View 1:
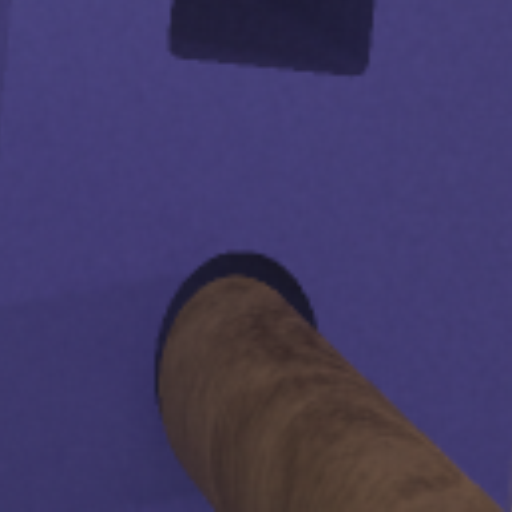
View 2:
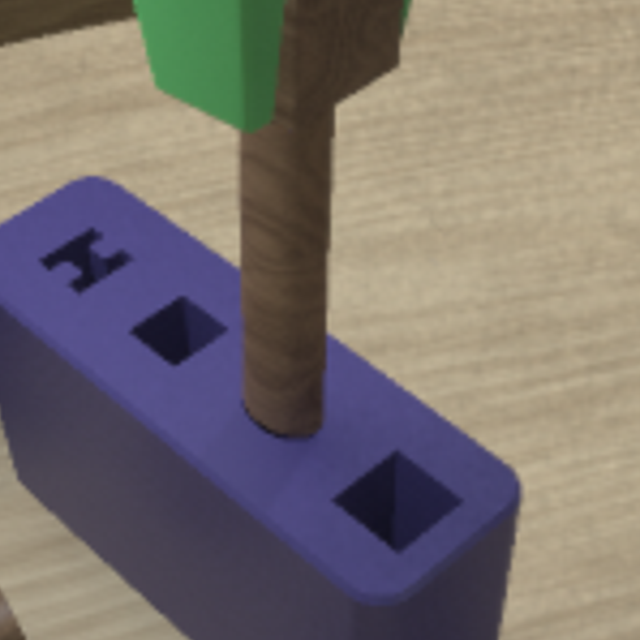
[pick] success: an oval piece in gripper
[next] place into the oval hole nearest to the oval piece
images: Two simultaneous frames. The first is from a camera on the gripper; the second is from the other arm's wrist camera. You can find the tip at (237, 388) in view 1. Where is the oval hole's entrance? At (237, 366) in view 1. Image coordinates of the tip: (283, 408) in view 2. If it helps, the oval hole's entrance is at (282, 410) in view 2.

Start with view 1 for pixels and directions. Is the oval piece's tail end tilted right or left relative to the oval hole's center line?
Right

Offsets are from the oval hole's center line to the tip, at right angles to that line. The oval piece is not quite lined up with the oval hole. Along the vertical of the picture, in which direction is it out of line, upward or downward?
Downward

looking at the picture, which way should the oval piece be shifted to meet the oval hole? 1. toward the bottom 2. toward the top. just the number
2

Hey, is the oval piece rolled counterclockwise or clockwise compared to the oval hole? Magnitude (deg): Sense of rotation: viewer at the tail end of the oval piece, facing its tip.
Counterclockwise, 6°
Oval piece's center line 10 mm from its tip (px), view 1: (308, 469)
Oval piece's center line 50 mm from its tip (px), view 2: (285, 142)
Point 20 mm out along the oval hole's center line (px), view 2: (277, 318)
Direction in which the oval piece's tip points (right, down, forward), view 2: [-0.05, 0.56, 0.83]
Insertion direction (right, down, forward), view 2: [-0.01, 0.53, 0.85]
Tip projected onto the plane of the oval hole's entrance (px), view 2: (283, 414)
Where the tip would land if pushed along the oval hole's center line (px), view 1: (228, 377)

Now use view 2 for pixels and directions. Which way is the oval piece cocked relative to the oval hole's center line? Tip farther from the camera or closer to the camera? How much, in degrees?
Closer, 2°

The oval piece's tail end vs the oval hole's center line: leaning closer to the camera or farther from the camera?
Farther
